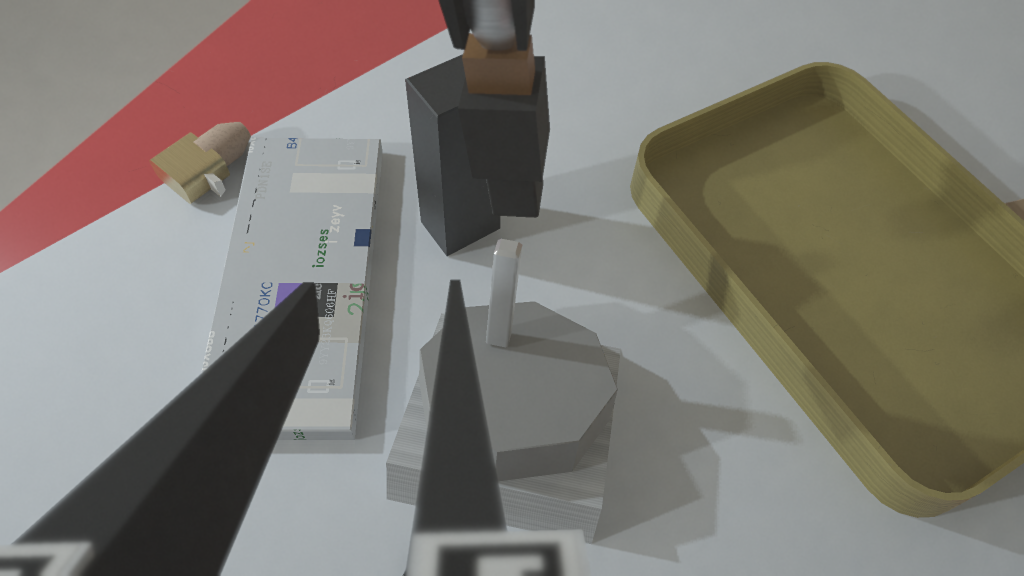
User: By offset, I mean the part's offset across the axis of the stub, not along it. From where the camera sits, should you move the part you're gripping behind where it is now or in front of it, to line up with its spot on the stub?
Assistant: In front
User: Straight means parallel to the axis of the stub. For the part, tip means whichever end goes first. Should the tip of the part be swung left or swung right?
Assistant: It should be swung left.
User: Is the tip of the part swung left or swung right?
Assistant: It's swung right.
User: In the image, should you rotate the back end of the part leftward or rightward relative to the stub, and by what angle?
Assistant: Rightward, 9.0°
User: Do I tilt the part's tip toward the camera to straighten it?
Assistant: Yes.
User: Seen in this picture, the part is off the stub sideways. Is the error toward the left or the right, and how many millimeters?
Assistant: Toward the right, 1 mm
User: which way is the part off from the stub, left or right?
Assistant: right
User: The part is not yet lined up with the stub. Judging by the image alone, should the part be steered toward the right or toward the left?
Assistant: Toward the left
